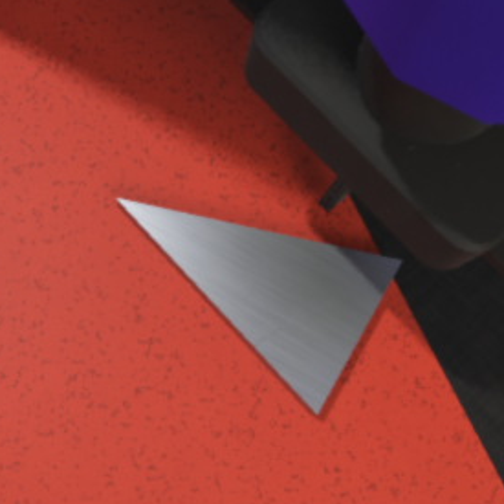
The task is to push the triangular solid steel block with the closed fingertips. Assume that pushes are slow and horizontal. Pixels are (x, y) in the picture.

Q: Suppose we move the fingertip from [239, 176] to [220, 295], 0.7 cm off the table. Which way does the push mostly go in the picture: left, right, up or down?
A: down

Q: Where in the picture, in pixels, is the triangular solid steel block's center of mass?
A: [274, 292]

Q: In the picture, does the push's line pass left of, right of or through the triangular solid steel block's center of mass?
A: Left of it

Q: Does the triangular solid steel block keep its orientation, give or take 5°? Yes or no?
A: No
